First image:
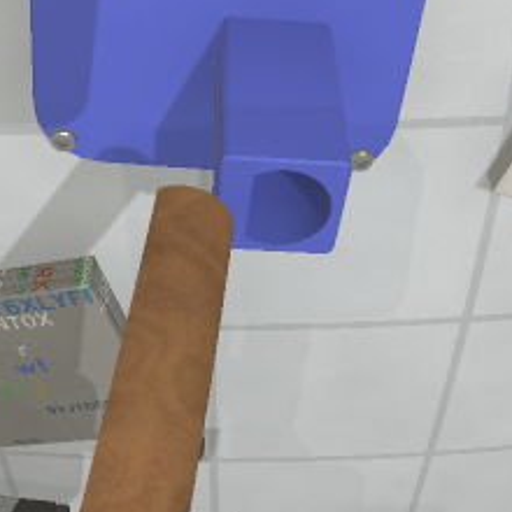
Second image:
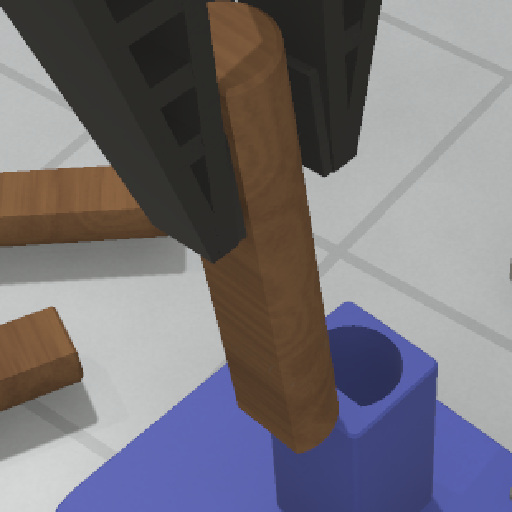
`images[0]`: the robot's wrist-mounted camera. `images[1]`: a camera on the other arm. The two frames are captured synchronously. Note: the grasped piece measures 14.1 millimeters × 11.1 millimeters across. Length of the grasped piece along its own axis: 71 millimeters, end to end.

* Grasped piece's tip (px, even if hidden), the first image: (184, 219)
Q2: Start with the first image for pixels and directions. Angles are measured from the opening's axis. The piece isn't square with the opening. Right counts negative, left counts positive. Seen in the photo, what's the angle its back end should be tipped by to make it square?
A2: -5°
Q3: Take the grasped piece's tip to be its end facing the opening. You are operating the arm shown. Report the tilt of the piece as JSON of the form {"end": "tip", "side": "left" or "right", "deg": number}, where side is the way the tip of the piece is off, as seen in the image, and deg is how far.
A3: {"end": "tip", "side": "right", "deg": 5}
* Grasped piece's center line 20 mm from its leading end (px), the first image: (162, 329)
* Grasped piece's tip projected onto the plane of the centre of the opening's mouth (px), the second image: (289, 424)
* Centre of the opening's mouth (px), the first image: (279, 209)
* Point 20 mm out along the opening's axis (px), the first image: (284, 317)
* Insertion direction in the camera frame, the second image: [0.02, 0.64, 0.77]
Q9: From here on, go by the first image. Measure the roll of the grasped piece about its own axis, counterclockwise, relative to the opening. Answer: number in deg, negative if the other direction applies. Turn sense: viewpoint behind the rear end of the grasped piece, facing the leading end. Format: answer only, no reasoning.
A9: -1
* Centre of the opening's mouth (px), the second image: (351, 365)
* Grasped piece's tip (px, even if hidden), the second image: (288, 413)
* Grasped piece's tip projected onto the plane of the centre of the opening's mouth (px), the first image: (185, 206)
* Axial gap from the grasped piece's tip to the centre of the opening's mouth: 0.26 cm
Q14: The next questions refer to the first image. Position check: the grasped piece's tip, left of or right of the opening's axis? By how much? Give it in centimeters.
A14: 1.34 cm left
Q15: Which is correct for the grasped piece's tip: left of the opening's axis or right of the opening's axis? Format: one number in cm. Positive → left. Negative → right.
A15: 1.34
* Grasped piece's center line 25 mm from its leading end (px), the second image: (267, 308)
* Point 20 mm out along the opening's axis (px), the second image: (349, 274)
